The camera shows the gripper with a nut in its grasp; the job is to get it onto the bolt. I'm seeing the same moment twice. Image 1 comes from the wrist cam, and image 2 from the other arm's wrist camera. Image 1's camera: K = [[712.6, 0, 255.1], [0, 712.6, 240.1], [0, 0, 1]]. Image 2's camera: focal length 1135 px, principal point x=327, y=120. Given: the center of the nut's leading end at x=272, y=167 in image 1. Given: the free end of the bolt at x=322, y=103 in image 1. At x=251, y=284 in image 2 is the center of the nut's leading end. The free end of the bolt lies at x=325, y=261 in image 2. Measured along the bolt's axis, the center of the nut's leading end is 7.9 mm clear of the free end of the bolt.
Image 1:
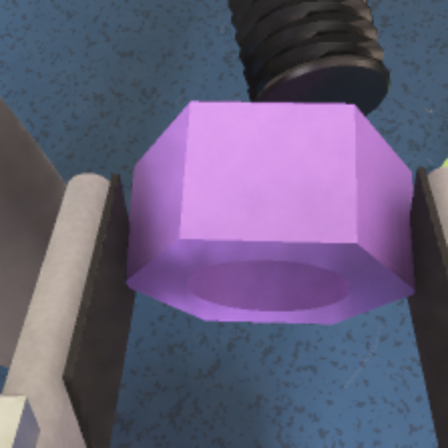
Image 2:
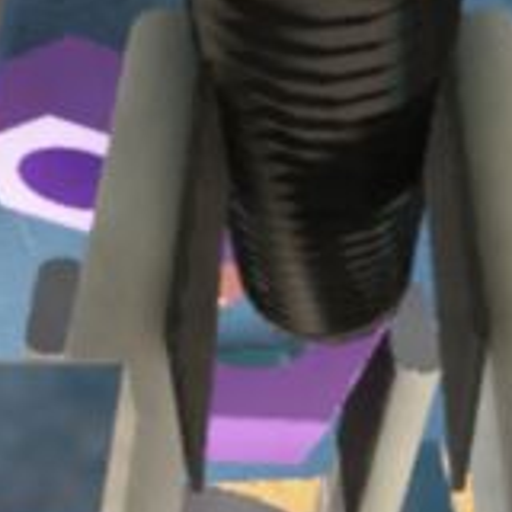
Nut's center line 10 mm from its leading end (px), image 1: x=270, y=236
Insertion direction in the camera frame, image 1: [-0.19, -0.93, 0.33]
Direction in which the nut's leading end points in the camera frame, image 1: [0.04, -0.93, 0.37]
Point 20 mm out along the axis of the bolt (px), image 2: x=325, y=320
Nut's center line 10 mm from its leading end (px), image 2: x=237, y=316
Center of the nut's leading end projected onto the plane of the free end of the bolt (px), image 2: x=247, y=259
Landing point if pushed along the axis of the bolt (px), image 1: x=261, y=116
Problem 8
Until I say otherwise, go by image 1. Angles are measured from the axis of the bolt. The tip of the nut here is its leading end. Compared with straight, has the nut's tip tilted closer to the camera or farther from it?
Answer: Farther from the camera.
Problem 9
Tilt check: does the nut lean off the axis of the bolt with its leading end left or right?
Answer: Right
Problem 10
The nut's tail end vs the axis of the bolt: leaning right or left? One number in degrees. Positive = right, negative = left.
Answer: -12
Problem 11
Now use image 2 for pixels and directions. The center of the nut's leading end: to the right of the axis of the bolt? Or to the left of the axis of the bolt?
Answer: Left
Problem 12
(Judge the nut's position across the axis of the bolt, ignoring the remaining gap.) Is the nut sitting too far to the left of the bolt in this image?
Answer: Yes
